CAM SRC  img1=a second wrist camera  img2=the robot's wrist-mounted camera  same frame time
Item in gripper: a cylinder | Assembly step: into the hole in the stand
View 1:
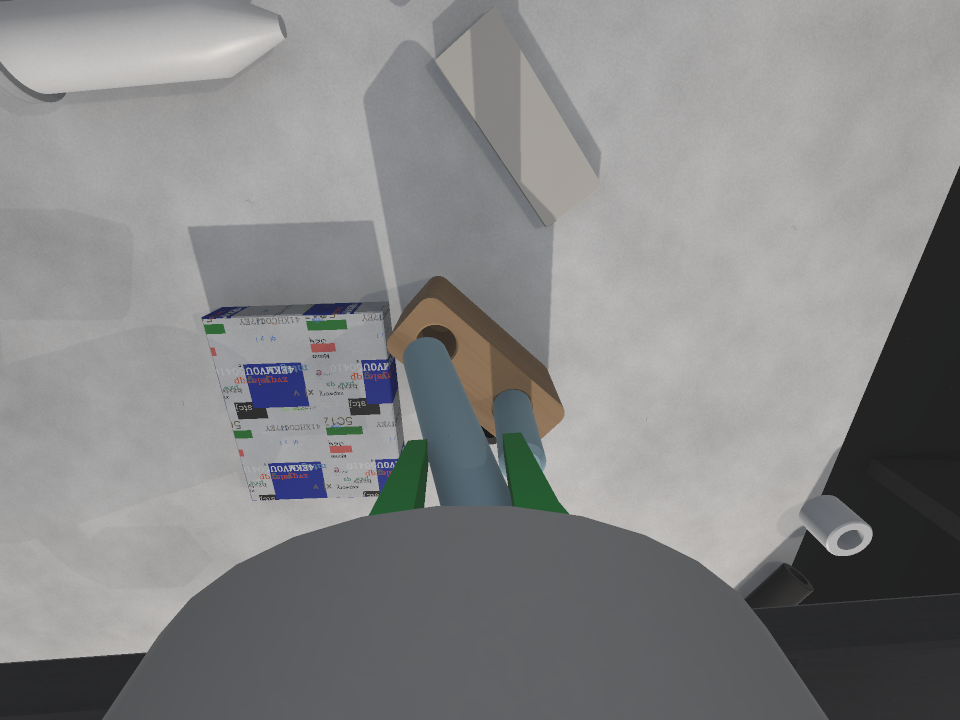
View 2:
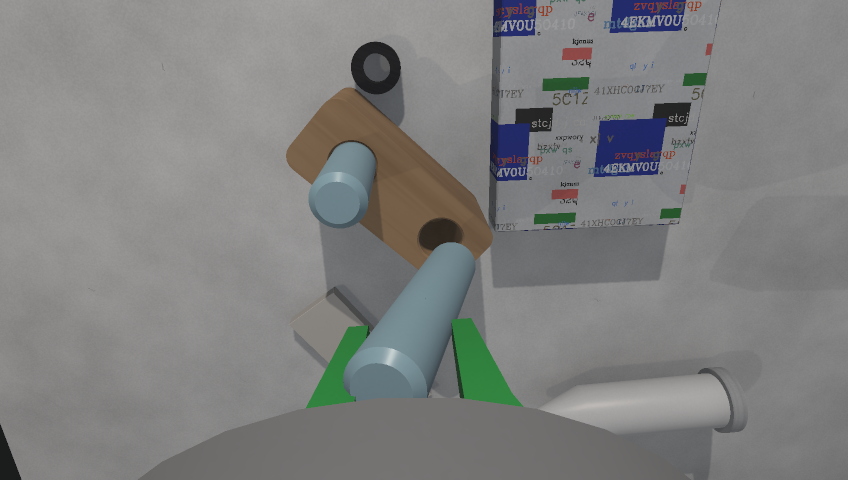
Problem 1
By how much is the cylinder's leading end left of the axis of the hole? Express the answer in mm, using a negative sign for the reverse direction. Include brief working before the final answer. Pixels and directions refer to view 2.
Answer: Tip at (453, 263), hole at (440, 239)
Gap along the axis ≈ 15.0 mm
Pushed straight in, it lands at (448, 245)
Its miss has a component of 6.7 px right
Scale that way ≈ 2.83 px/mm
Offset = 6.7 / 2.83 = 2.4 mm
=> -2.4
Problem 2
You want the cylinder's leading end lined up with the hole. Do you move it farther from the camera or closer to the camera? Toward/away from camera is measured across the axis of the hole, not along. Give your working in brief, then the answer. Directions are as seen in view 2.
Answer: View 2: tip at (453, 263), hole at (440, 239)
View 1: tip at (424, 354), hole at (435, 344)
Let g be the gap along the axis, d the offset away from view 2's camera, and s the offset to the right in view 2
s ≈ 2.4 mm
In view 2 it looks 8.3 mm out along the axis: 0.39 g + 0.92 d - 0.02 s = 8.3
In view 1 it looks 4.0 mm out along the axis: 0.35 g - 0.85 d + 0.4 s = 4.0
Solving: g = 15.1 mm, d = 2.7 mm
=> closer
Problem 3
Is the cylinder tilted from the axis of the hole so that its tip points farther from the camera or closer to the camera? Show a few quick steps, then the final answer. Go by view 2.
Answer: Tip at (453, 263)
50 mm back along its center line: (418, 326)
If it were straight, that would be at (474, 357)
The difference has a component of 36.5 px closer to the camera
At about 3.69 px/mm, that's 36.5 / 3.69 = 9.9 mm
Its tail end leans asin(9.9 / 50) = 11° that way, so its tip points farther from the camera
=> farther
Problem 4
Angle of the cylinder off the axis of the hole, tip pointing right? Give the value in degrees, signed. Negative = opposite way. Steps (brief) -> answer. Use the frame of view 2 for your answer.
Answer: Tip at (453, 263)
50 mm back along its center line: (418, 326)
If it were straight, that would be at (474, 357)
The difference has a component of 48.1 px left
At about 4.4 px/mm, that's 48.1 / 4.4 = 10.9 mm
Its tail end leans asin(10.9 / 50) = 13° that way, so its tip points right
=> 13
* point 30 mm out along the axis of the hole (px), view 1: (429, 377)
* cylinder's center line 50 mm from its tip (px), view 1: (458, 451)
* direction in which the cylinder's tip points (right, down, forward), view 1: [-0.27, -0.49, 0.83]
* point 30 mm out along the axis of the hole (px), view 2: (448, 279)
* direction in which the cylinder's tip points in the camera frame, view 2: [0.21, -0.24, 0.95]
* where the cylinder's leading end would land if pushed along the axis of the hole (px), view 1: (428, 339)
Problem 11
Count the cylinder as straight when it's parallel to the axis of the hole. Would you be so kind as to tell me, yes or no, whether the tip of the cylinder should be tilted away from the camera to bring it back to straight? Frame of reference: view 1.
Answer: Yes
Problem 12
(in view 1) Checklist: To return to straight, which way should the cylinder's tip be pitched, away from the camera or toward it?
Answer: The tip should be pitched 5° away from the camera.
